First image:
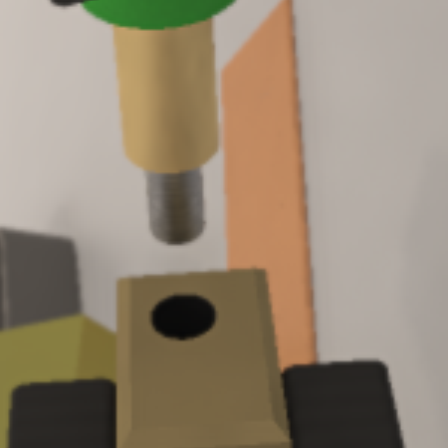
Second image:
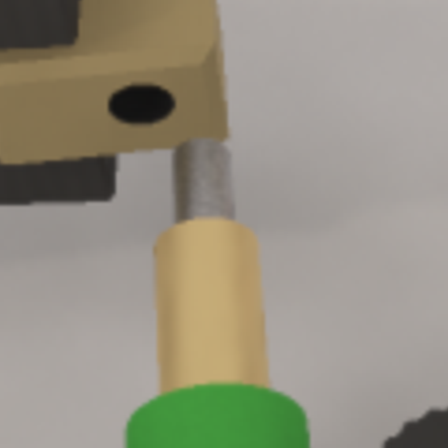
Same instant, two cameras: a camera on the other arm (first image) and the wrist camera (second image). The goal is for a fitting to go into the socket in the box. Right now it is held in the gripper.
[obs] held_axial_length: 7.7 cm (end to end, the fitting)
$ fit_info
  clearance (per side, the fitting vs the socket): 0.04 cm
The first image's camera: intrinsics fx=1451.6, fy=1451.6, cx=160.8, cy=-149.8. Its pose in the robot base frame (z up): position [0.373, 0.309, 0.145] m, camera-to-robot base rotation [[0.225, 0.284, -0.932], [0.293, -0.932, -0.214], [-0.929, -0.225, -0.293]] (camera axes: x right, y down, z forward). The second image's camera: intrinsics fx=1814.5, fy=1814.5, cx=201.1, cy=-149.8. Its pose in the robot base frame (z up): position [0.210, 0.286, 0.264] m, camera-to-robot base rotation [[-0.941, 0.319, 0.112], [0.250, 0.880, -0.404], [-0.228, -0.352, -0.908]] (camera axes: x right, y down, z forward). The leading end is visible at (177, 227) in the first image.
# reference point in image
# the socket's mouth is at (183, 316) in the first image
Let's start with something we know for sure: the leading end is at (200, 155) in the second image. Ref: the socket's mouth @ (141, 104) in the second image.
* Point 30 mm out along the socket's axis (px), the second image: (149, 369)
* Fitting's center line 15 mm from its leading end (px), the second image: (208, 286)
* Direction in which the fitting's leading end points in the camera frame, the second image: [-0.05, -0.71, 0.71]
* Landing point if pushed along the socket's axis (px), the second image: (197, 99)
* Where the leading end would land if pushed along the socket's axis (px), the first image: (181, 279)
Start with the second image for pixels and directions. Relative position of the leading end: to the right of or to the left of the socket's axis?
Right
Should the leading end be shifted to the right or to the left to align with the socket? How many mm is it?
Left, 5.8 mm
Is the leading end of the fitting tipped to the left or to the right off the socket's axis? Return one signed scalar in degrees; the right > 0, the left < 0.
0
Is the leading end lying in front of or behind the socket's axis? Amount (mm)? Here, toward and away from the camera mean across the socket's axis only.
In front, 0.5 mm
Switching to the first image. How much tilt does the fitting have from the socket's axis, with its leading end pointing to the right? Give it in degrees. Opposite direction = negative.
0
